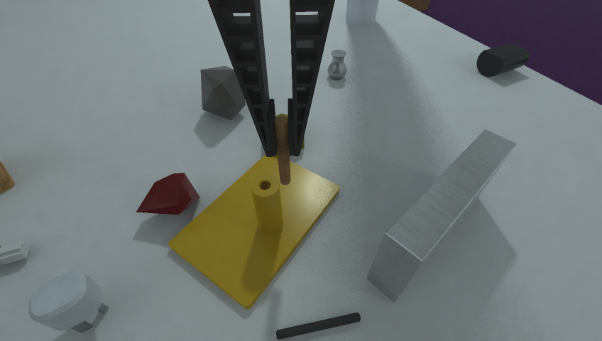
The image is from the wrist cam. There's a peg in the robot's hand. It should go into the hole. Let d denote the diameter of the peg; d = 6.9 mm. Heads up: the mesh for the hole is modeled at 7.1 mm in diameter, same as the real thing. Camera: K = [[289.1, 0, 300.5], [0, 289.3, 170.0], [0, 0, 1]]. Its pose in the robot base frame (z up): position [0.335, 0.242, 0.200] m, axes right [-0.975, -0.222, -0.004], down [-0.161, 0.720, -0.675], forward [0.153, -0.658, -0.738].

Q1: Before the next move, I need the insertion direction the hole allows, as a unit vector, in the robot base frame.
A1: [0.00, 0.00, -1.00]

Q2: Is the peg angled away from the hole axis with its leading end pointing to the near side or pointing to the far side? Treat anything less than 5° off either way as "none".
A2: far side

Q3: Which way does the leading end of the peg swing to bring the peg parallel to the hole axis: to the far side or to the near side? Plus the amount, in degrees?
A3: near side, 11°

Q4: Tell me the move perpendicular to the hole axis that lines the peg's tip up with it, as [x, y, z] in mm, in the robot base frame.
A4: [13.0, 4.0, 0.0]

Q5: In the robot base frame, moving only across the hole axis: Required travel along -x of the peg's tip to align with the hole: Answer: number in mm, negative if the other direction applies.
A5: -13.0

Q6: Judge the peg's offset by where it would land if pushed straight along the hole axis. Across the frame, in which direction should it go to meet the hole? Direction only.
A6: left

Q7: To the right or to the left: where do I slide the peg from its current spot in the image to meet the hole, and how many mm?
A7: To the left, 13.6 mm

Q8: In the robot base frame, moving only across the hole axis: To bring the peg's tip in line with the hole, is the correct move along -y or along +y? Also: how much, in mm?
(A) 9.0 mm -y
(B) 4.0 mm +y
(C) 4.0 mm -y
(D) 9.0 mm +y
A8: B

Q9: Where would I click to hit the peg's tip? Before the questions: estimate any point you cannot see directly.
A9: (285, 180)

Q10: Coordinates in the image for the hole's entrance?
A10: (264, 184)

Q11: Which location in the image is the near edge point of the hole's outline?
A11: (265, 189)

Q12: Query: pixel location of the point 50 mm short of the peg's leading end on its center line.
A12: (282, 132)

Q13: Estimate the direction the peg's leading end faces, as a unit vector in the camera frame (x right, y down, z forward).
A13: [-0.01, 0.52, 0.86]

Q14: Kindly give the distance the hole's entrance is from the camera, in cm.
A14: 19.2 cm

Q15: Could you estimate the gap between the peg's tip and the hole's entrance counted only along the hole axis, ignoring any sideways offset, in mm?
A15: 2.9 mm

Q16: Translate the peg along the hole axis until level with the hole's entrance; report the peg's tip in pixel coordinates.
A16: (285, 183)

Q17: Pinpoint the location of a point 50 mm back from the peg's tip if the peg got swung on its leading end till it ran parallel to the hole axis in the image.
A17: (281, 119)

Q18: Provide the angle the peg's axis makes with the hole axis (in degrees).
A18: 11°
